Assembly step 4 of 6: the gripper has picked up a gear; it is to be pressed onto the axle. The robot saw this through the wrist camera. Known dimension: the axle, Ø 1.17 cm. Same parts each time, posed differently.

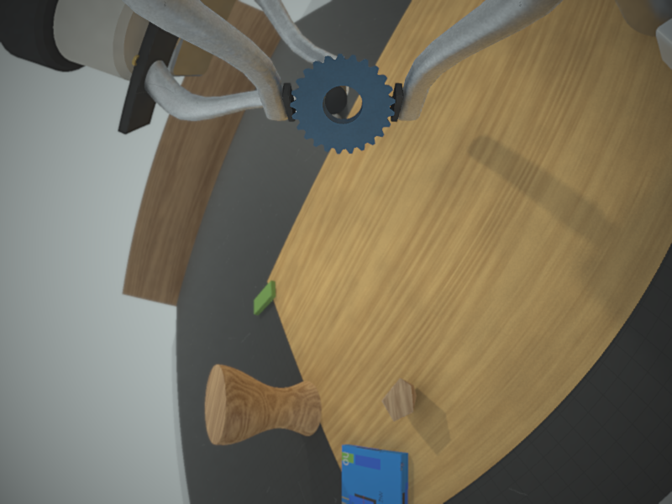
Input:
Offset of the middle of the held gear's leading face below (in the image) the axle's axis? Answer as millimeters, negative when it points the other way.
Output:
-0.5

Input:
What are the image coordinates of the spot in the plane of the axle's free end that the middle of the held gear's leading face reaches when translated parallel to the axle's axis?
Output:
[343, 98]

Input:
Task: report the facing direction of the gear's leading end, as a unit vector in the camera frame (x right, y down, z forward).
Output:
[0.05, -0.55, 0.83]

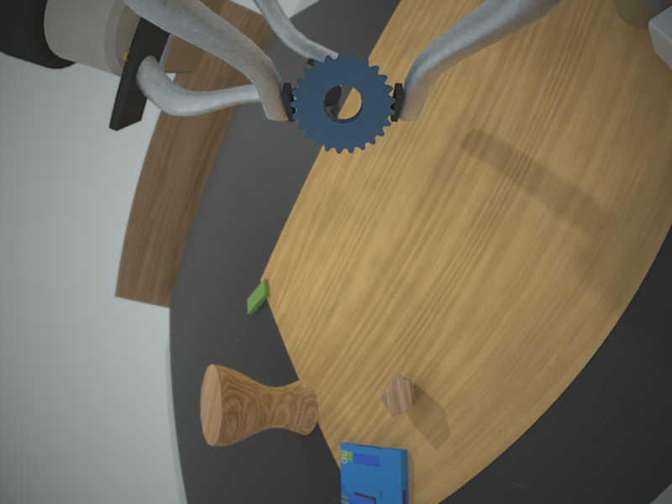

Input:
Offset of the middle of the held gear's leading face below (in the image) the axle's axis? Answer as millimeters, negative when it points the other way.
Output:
+2.3

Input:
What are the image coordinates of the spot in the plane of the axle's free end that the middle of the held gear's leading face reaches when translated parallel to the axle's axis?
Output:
[342, 98]

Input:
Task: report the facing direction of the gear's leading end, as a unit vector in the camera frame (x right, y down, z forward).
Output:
[0.02, -0.54, 0.84]

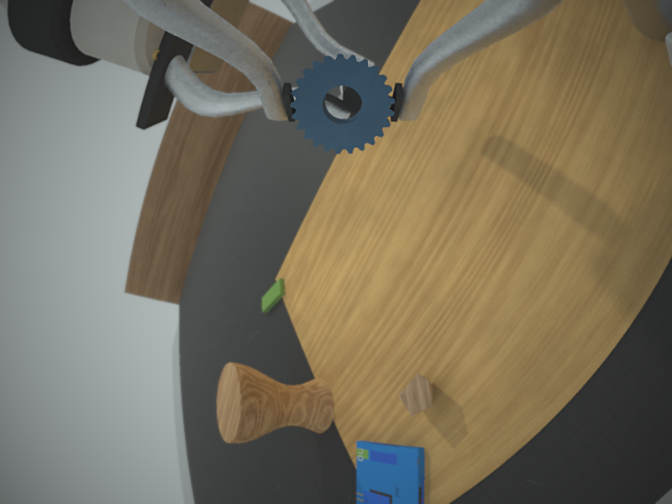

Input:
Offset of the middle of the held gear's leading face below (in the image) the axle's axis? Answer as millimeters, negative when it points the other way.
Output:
-0.1

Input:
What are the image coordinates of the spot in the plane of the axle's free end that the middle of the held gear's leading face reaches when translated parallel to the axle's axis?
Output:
[343, 97]

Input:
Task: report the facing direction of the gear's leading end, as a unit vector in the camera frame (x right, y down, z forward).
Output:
[0.06, -0.55, 0.83]

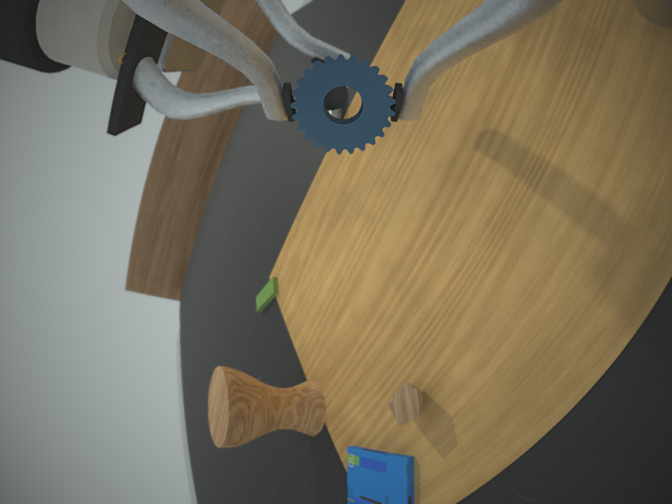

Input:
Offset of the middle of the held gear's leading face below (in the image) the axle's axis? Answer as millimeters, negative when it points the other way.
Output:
+2.1

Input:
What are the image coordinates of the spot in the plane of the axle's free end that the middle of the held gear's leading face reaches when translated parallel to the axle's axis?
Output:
[343, 100]

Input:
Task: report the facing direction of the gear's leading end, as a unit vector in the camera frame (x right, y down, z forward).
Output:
[0.02, -0.56, 0.83]

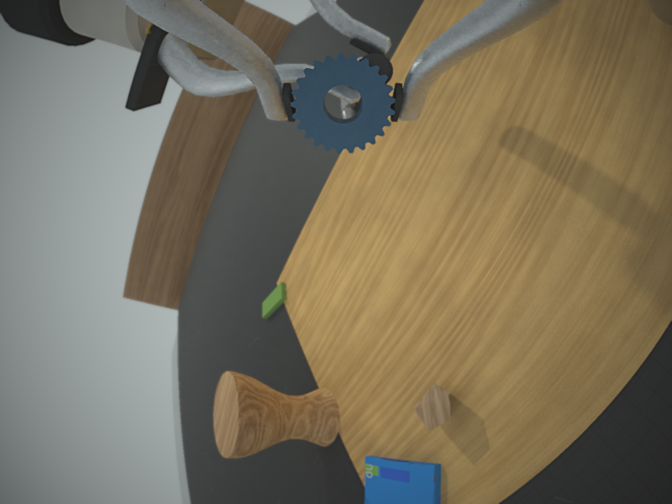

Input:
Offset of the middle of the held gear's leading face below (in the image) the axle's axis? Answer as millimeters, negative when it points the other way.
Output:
+10.6

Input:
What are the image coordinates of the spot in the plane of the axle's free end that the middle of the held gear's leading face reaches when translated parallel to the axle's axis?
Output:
[343, 101]

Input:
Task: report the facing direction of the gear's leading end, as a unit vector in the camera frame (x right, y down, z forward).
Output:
[0.02, -0.54, 0.84]
